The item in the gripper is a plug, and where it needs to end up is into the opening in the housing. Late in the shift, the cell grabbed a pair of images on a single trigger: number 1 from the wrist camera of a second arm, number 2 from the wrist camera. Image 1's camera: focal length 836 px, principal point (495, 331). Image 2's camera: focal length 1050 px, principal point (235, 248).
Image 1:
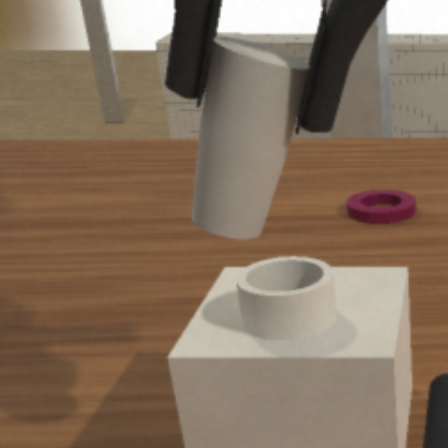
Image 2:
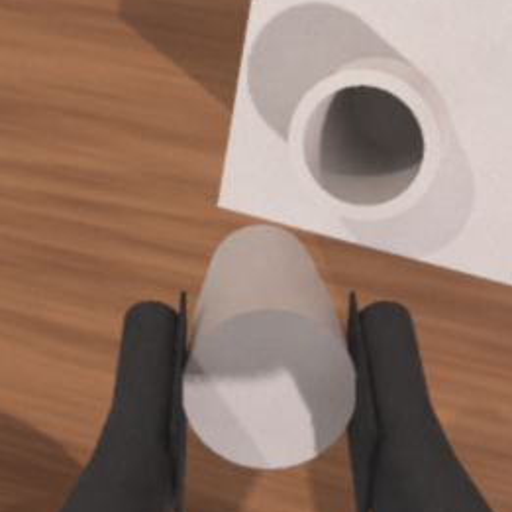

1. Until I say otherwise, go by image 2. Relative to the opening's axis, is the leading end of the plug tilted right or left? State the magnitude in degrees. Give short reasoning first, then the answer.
Leading end at (261, 274)
30 mm back along its center line: (266, 353)
If it were straight, that would be at (195, 351)
The difference has a component of 68.4 px right
At about 7.45 px/mm, that's 68.4 / 7.45 = 9.2 mm
Its rear end leans asin(9.2 / 30) = 18° that way, so its leading end points left
Answer: 18 degrees left
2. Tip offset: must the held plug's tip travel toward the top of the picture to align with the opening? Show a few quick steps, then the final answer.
Leading end at (261, 274), opening at (362, 146)
Gap along the axis ≈ 21.0 mm
Pushed straight in, it lands at (295, 233)
Its miss has a component of 92.3 px toward the bottom of the picture
Scale that way ≈ 5.71 px/mm
Offset = 92.3 / 5.71 = 16.2 mm
Answer: Yes
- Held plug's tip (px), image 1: (226, 224)
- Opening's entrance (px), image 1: (285, 275)
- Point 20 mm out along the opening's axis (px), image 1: (277, 203)
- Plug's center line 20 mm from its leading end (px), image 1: (243, 144)
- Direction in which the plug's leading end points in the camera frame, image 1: [-0.31, 0.87, 0.38]
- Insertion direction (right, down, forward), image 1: [-0.02, 0.88, 0.47]
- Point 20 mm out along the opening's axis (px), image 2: (335, 177)
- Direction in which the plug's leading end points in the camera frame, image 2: [0.00, -0.31, 0.95]
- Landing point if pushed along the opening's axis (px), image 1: (238, 304)
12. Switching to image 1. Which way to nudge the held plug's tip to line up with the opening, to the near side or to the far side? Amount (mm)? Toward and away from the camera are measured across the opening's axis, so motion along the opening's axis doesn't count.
15.1 mm to the far side
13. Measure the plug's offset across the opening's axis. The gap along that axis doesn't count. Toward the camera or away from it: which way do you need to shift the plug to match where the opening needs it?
Away
